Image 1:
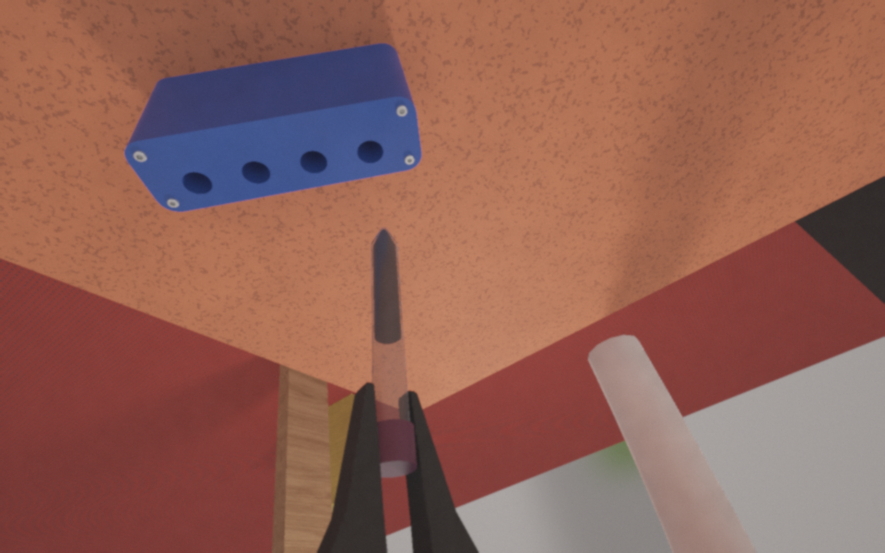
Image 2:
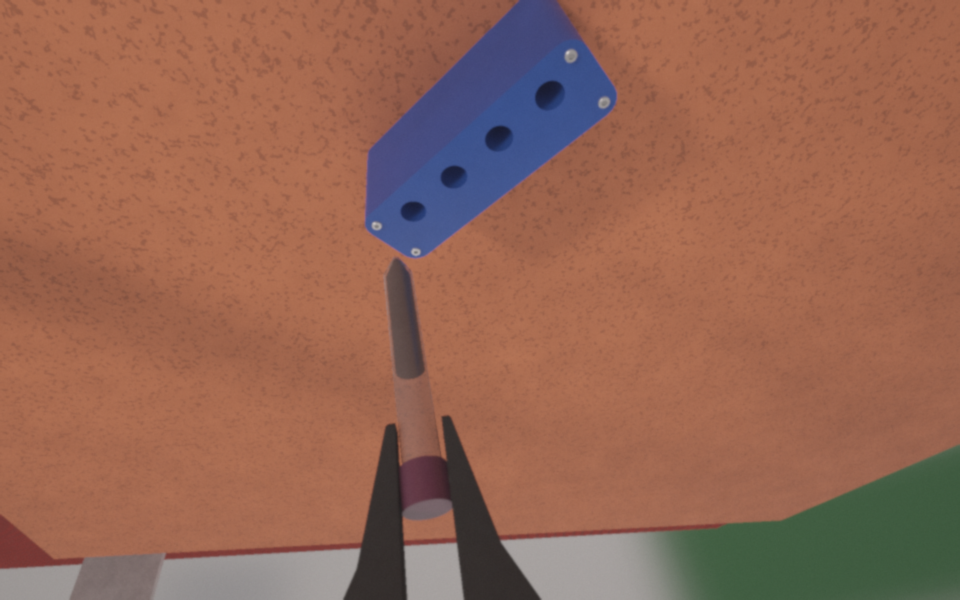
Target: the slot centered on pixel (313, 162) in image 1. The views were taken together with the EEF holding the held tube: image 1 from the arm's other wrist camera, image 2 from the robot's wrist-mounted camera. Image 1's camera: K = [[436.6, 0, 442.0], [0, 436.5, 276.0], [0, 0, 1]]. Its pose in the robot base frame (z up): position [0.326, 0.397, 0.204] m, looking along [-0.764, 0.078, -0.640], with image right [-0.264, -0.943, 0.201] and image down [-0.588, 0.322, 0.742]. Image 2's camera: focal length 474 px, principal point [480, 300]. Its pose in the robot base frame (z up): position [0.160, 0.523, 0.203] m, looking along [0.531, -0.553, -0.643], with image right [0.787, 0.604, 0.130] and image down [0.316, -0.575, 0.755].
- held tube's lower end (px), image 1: [383, 229]
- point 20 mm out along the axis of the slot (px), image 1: [314, 193]
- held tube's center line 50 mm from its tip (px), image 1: [388, 344]
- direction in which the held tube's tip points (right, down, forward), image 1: [-0.11, -0.75, 0.65]
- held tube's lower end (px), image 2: [396, 259]
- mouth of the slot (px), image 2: [453, 177]
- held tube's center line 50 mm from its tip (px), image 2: [411, 379]
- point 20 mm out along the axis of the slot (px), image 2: [459, 210]
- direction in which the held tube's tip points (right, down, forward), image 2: [-0.20, -0.71, 0.67]
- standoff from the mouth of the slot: 34.8 mm
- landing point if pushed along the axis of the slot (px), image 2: [394, 196]
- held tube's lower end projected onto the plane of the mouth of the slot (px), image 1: [374, 173]

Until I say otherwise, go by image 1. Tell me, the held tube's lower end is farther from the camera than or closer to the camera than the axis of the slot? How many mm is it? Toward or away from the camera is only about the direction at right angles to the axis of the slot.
farther, 6.7 mm

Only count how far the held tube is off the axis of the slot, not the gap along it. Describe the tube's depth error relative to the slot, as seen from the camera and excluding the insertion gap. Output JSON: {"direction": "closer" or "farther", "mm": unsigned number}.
{"direction": "farther", "mm": 6.7}

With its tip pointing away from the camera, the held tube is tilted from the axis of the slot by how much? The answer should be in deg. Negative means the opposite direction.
0

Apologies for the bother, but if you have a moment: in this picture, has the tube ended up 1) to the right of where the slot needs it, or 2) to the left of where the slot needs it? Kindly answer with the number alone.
1

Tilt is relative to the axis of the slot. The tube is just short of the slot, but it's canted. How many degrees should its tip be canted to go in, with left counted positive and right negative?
+5°

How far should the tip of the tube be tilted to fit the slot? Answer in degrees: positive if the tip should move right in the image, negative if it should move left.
-5°

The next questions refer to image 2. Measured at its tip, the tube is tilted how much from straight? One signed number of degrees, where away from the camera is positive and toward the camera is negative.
+3°

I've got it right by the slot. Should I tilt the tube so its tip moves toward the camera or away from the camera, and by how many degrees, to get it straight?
Tip toward the camera, 3°

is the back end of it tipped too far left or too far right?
right

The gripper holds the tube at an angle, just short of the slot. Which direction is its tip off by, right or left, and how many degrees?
Left, 4 degrees
